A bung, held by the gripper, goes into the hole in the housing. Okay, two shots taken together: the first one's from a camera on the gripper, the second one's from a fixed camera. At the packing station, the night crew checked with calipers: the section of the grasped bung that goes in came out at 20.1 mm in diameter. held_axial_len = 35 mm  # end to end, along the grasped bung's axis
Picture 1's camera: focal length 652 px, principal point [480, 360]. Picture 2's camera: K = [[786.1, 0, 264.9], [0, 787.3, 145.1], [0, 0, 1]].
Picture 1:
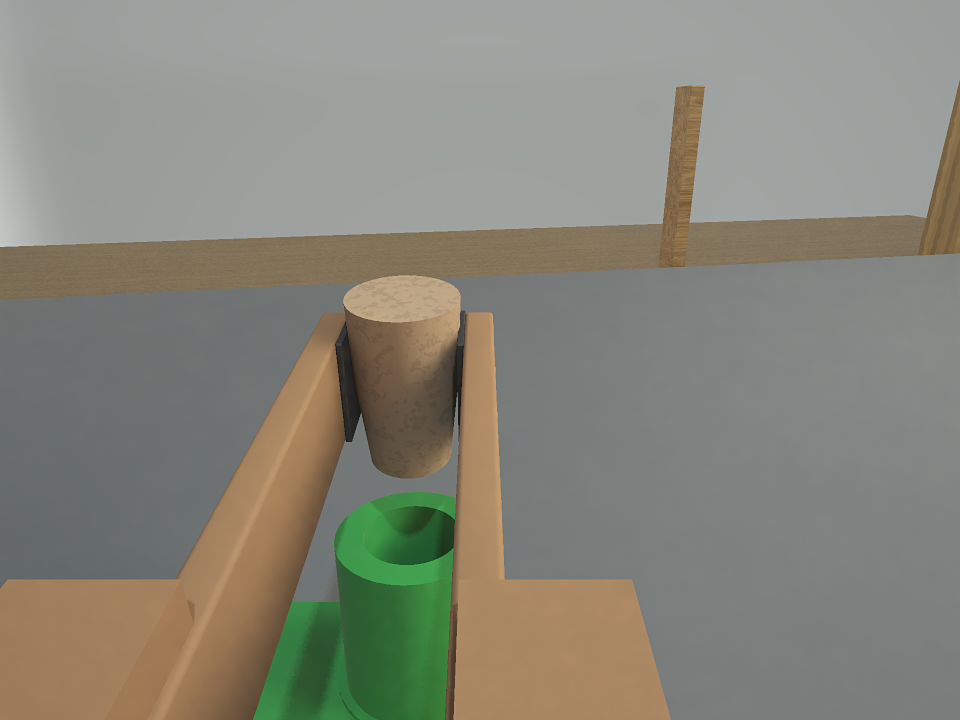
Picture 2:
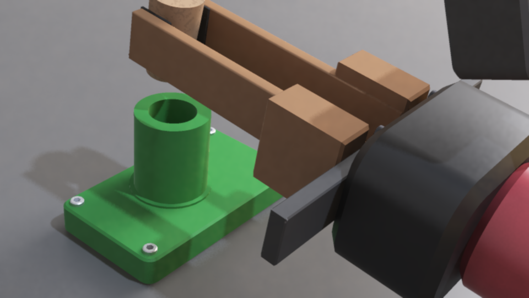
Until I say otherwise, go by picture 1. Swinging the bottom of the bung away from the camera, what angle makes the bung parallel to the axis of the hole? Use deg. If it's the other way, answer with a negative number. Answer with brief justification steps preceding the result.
Bottom at [411, 453]
30 mm back along its center line: [403, 323]
If it were straight, that would be at [405, 315]
The difference has a component of 6.6 px toward the camera
At about 1.57 px/mm, that's 6.6 / 1.57 = 4.2 mm
Its tail end leans asin(4.2 / 30) = 8° that way, so its bottom points away from the camera
Answer: -8

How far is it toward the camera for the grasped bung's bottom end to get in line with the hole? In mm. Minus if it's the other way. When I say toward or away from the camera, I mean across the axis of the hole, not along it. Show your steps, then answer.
Picture 1: bottom at [411, 453], hole at [411, 533]
Picture 2: bottom at [166, 71], hole at [172, 111]
Let g be the gap along the axis, d the offset away from picture 1's camera, and s the offset to the right in picture 1
s ≈ 0.7 mm
In picture 1 it looks 16.3 mm out along the axis: 0.81 g + 0.58 d = 16.3
In picture 2 it looks -3.1 mm across the axis (right is positive): -0.8 d + 0.6 s = -3.1
Solving: g = 17.0 mm, d = 4.4 mm
Answer: 4.4

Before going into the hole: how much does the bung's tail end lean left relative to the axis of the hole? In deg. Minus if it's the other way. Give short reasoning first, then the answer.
Bottom at [411, 453]
30 mm back along its center line: [403, 323]
If it were straight, that would be at [405, 315]
The difference has a component of 1.8 px left
At about 5.3 px/mm, that's 1.8 / 5.3 = 0.3 mm
Its tail end leans asin(0.3 / 30) = 1° that way, so its bottom points right
Answer: 1

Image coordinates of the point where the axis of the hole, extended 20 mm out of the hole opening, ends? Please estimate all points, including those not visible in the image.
[407, 450]

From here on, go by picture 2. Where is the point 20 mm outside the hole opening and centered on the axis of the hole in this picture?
[174, 68]

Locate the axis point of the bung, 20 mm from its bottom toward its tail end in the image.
[172, 28]

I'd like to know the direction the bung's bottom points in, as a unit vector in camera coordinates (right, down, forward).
[-0.20, 0.78, 0.59]

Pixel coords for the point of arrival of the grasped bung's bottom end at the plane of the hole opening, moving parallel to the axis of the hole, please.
[165, 106]

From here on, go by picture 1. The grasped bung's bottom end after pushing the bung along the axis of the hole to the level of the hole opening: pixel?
[414, 521]
